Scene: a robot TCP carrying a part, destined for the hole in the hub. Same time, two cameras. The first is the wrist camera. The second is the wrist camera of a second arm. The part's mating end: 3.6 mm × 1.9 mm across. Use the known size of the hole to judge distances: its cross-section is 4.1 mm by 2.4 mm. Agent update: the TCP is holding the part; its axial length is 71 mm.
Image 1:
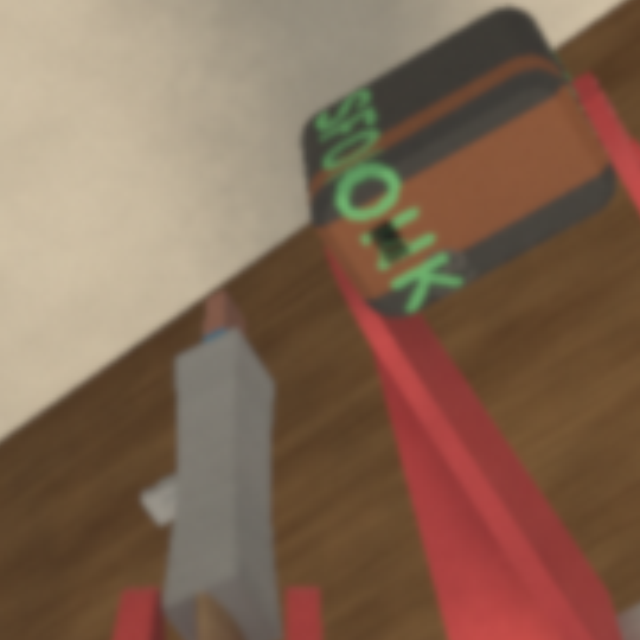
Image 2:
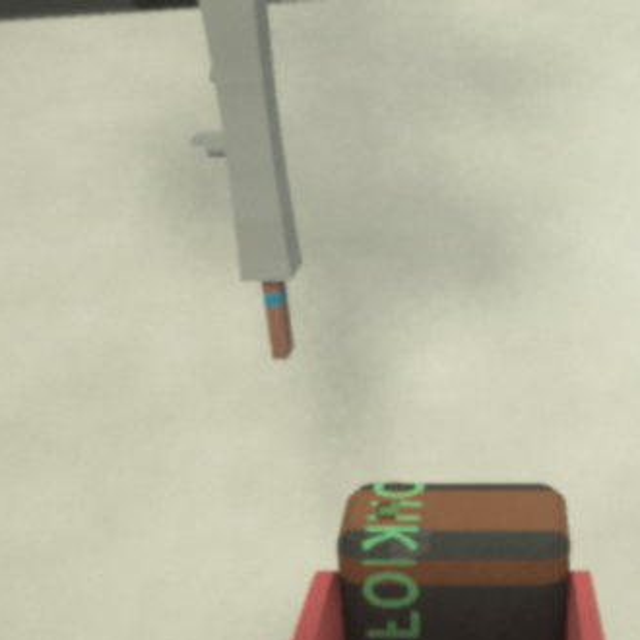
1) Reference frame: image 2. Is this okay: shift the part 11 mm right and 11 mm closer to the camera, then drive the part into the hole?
No. Twist the part 2° counterclockwise, as seen from its rear end. Then make that move, and slide it straight in.
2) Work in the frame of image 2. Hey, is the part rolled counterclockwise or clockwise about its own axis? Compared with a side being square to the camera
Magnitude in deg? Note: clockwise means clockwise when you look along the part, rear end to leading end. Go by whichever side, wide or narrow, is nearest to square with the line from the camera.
Hard to tell from this view: probably between 19° clockwise and 10° counterclockwise. A closer look or another angle would help.
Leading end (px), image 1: (225, 309)
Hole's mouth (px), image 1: (388, 242)
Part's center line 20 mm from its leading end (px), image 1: (224, 438)
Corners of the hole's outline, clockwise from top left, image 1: (366, 231), (389, 219), (411, 252), (388, 265)
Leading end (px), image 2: (283, 353)
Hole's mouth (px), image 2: (387, 509)
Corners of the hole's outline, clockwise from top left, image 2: (378, 500), (399, 500), (396, 518), (375, 518)
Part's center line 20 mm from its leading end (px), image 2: (259, 183)
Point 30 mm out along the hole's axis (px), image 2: (373, 260)
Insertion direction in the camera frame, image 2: [0.00, 0.88, 0.48]
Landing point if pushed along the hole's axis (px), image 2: (295, 470)
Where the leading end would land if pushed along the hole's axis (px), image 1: (222, 229)
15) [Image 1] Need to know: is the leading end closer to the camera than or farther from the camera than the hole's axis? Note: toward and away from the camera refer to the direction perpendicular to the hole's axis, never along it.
Closer
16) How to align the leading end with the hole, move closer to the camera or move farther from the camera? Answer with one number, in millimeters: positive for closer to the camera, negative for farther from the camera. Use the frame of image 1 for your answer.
-3
